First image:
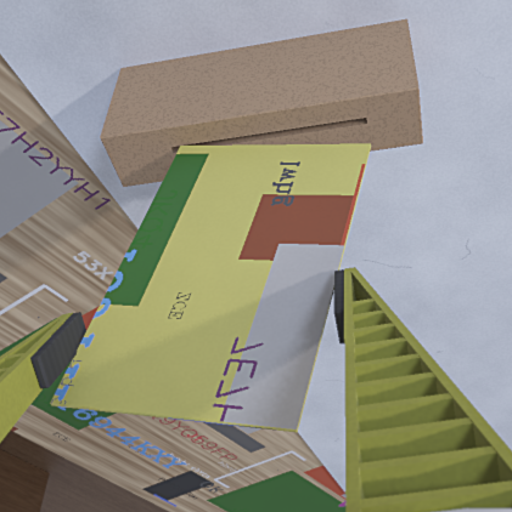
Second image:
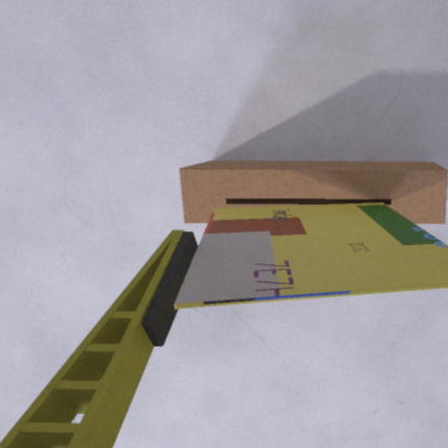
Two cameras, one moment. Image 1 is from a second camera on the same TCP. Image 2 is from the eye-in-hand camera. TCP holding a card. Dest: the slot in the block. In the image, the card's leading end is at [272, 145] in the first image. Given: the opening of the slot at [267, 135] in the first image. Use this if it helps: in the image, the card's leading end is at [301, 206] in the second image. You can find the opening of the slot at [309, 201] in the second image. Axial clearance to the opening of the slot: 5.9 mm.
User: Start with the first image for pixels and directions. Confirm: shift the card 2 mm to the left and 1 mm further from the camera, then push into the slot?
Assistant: Not yet. Swing the card's rear end 12 degrees to the right and 3 degrees nearer to the camera, pivoting on its tip. Then make that move, and push it straight in.
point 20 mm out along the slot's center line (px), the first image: [264, 182]
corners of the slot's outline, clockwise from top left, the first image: [172, 147], [365, 117], [366, 123], [174, 152]
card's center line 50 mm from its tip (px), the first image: [219, 283]
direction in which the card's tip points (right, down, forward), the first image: [0.23, -0.75, 0.61]
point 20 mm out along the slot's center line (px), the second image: [301, 211]
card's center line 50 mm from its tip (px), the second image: [321, 242]
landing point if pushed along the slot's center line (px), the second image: [303, 203]
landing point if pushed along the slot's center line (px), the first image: [273, 132]
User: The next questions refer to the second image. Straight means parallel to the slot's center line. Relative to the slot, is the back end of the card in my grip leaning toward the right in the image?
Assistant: Yes
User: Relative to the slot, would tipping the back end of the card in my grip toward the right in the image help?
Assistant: No
